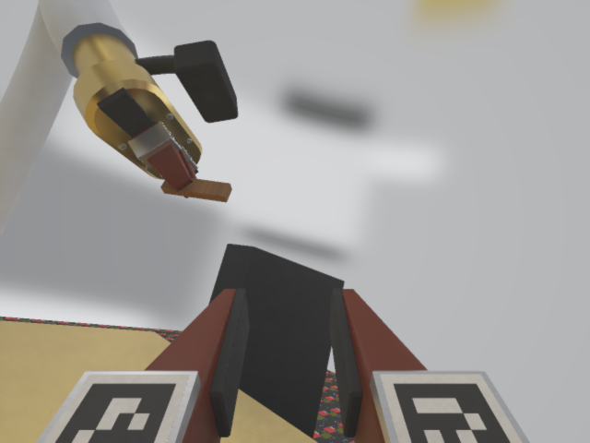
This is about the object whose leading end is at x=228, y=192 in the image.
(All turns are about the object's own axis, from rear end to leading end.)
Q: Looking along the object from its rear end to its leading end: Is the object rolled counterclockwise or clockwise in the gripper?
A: counterclockwise
